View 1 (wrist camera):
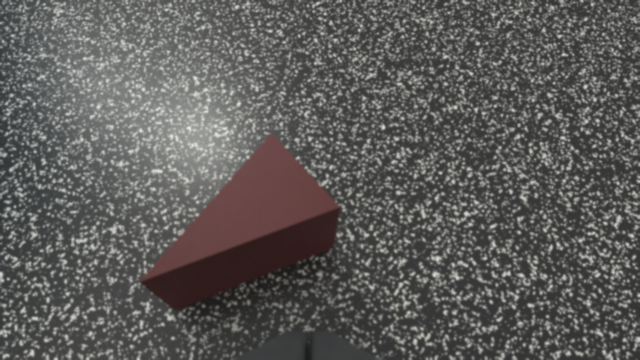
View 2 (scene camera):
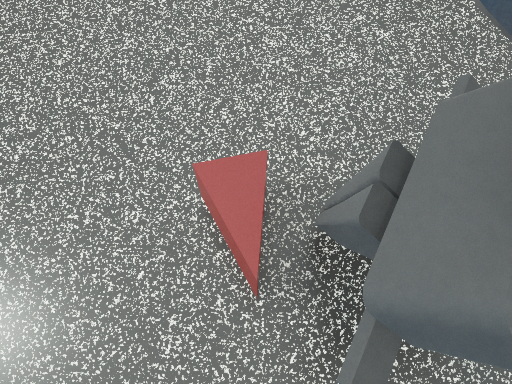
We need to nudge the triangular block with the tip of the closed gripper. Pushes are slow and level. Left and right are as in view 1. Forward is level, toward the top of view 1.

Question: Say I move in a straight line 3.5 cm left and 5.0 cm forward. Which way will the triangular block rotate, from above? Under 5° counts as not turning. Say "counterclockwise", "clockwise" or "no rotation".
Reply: clockwise
